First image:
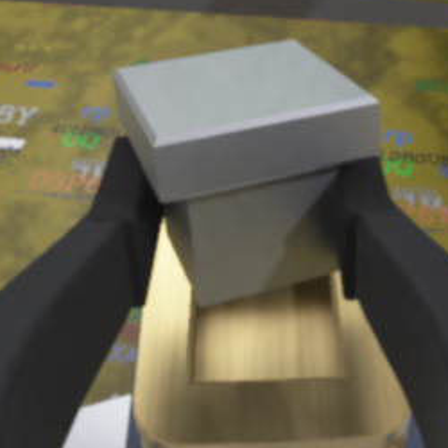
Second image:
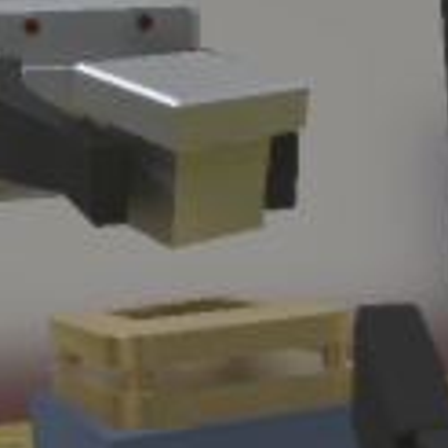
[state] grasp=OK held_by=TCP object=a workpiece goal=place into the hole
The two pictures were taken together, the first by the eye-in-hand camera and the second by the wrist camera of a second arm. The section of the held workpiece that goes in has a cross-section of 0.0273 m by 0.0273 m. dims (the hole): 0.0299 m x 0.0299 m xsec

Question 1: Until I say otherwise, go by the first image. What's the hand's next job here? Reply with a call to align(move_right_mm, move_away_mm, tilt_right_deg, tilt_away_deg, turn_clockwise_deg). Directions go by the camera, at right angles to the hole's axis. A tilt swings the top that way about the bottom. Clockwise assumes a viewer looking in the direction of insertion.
align(2.0, -0.1, 1, -20, 19)
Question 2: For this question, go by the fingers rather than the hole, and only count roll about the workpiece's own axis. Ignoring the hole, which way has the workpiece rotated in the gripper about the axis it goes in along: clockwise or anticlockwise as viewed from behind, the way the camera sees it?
anticlockwise
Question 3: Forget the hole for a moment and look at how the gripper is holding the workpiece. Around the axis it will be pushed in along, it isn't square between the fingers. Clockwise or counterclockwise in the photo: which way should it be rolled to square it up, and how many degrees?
clockwise, 19 degrees
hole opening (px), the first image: (263, 311)
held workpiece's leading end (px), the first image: (249, 251)
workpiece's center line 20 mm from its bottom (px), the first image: (241, 158)
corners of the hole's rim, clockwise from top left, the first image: (196, 257), (329, 252), (340, 374), (189, 379)
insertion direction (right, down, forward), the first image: [0.03, 0.74, 0.67]
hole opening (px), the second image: (181, 308)
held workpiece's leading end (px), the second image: (182, 220)
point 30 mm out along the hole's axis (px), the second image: (170, 181)
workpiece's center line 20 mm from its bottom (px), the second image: (186, 138)
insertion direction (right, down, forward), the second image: [0.09, 0.99, 0.06]
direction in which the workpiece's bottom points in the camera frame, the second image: [-0.05, 0.92, 0.38]
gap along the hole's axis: 20.8 mm
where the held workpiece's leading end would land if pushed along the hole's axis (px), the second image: (189, 307)
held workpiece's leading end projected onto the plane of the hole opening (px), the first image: (254, 312)
